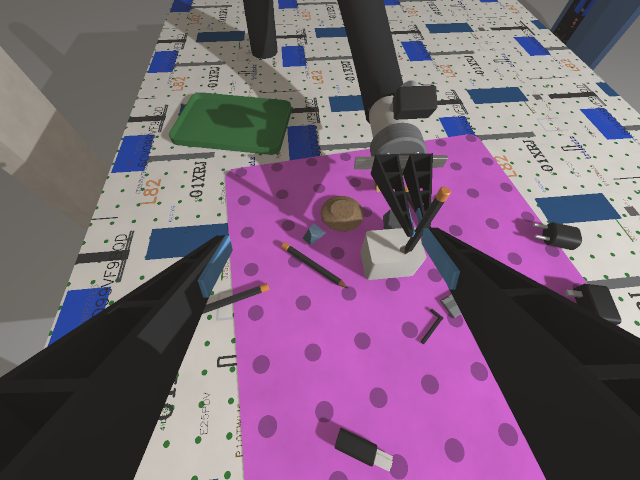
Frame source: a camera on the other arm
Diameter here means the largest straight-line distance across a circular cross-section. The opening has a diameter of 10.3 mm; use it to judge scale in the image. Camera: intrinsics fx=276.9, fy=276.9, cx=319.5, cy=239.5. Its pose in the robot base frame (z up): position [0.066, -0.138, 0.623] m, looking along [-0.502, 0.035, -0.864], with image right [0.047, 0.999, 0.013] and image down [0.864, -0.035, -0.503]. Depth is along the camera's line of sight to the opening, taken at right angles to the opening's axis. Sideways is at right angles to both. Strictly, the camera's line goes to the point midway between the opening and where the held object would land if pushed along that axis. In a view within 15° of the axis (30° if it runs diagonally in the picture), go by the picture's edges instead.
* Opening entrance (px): [403, 248]
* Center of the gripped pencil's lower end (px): [404, 254]
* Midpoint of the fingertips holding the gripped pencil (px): [418, 235]
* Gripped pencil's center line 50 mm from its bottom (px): [421, 227]
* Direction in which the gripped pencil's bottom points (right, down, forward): [-0.07, 0.56, 0.83]
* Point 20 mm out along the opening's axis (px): [409, 240]
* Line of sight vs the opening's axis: 33°
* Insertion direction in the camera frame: [-0.01, 0.50, 0.86]
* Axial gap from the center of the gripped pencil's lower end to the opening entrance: 0.2 mm
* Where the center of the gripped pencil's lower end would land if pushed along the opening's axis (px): [404, 254]
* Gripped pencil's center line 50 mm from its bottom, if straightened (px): [419, 230]
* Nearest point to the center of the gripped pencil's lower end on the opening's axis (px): [404, 248]
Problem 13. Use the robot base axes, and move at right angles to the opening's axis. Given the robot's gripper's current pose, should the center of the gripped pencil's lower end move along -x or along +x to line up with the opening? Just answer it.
-x
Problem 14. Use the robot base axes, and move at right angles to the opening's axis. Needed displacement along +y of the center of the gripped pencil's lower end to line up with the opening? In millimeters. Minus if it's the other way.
0.3
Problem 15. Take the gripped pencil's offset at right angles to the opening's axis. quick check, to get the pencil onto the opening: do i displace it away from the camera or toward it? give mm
away from the camera, 5.4 mm
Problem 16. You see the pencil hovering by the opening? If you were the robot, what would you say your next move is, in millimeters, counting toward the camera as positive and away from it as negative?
-5.4 mm
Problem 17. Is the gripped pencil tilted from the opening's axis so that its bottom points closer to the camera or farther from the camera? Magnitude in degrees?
Closer, 5°
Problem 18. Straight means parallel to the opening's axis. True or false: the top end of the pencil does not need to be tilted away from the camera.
True
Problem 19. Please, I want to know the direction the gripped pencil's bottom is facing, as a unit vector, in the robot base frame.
[0.06, -0.06, -1.00]
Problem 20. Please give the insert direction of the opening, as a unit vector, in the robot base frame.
[0.00, 0.00, -1.00]
